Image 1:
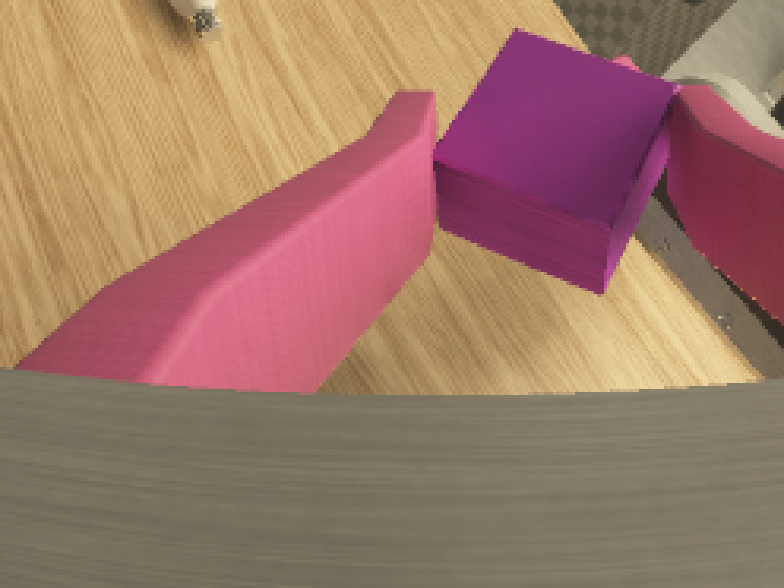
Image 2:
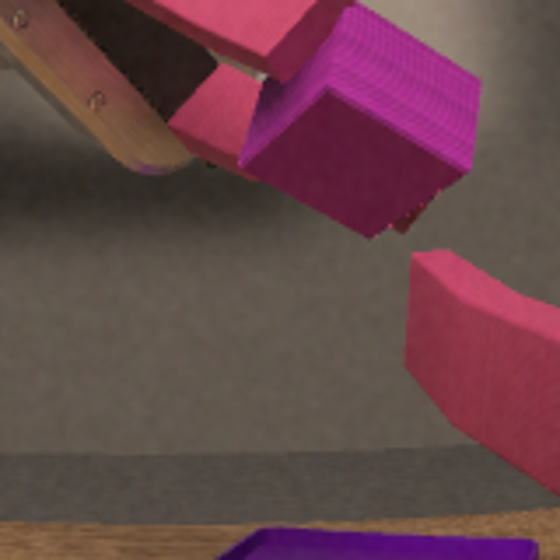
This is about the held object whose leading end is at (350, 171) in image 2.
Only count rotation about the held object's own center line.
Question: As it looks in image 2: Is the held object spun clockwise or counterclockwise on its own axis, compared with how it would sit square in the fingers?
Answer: Counterclockwise

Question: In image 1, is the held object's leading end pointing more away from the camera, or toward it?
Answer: Away
